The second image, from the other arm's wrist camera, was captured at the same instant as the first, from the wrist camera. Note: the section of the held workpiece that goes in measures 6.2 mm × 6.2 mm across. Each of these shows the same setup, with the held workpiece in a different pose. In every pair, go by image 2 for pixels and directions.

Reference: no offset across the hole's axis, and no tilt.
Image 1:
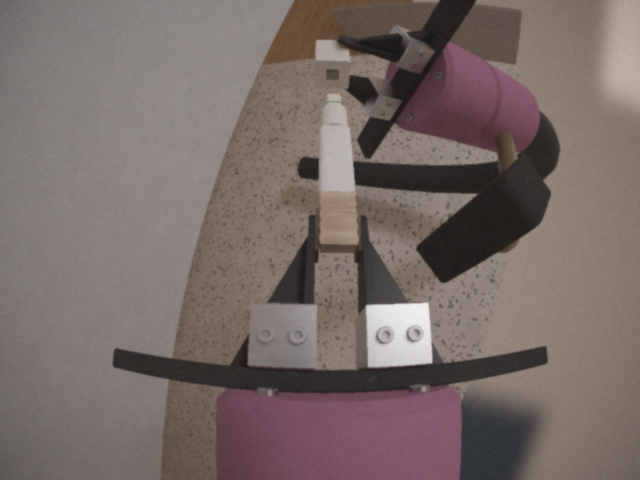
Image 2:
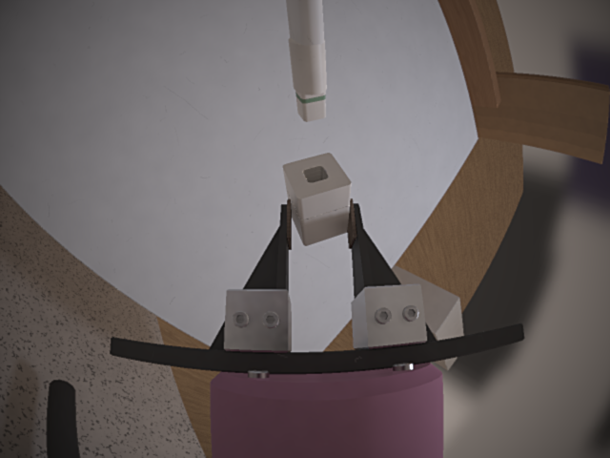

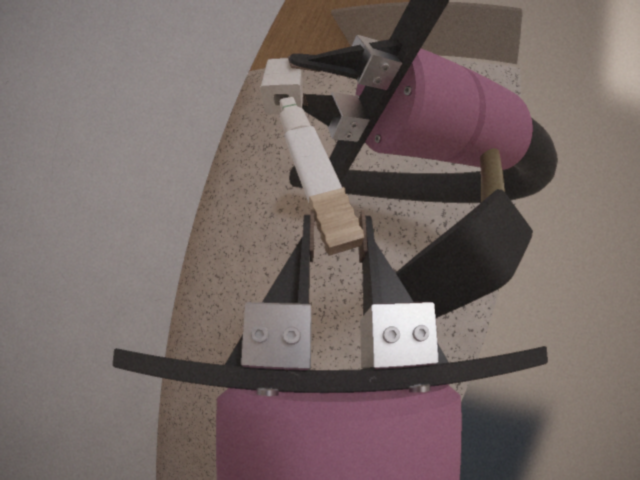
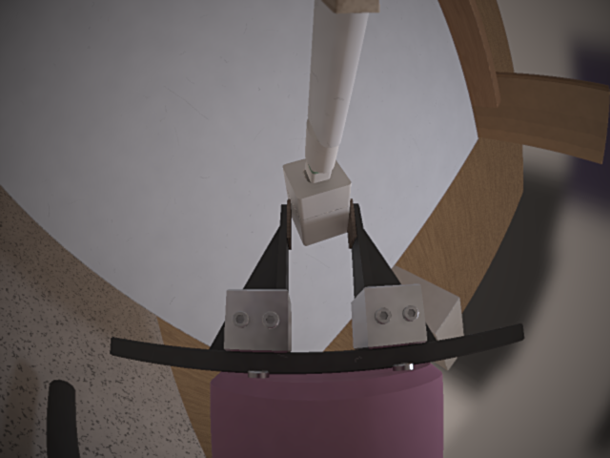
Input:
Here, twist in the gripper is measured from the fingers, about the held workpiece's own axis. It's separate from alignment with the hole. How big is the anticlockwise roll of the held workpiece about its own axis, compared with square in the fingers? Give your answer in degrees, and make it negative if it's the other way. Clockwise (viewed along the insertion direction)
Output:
0
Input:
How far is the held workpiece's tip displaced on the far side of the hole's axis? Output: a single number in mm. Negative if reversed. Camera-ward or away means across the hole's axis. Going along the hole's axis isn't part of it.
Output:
-2
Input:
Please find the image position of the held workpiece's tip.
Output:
(317, 173)
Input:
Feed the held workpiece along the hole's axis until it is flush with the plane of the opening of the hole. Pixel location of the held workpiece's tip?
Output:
(317, 178)
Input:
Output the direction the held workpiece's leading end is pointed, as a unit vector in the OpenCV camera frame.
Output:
[-0.03, 0.34, 0.94]
